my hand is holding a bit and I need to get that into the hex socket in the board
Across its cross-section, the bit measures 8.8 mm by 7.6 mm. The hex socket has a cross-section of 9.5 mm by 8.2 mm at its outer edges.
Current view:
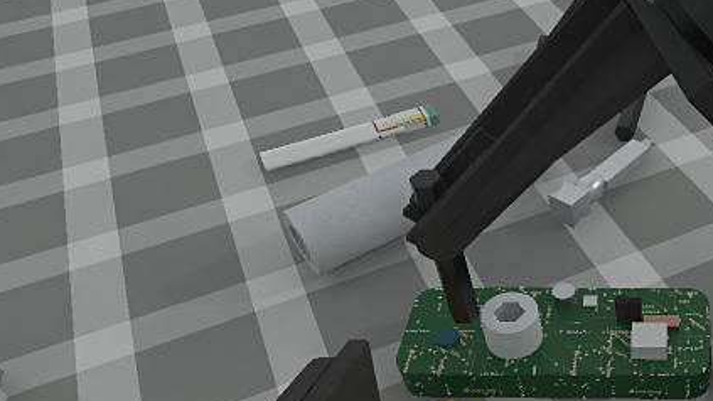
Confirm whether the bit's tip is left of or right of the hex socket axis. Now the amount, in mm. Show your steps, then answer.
Leading end at (465, 315), hex socket at (508, 311)
Gap along the axis ≈ 1.4 mm
Pushed straight in, it lands at (466, 318)
Its miss has a component of 42.4 px left
Scale that way ≈ 3.43 px/mm
Offset = 42.4 / 3.43 = 12.4 mm
Final answer: left, 12.4 mm
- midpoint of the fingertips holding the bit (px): (423, 236)
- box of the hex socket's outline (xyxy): [493, 301, 523, 321]
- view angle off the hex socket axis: 46°
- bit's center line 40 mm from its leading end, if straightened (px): (433, 204)
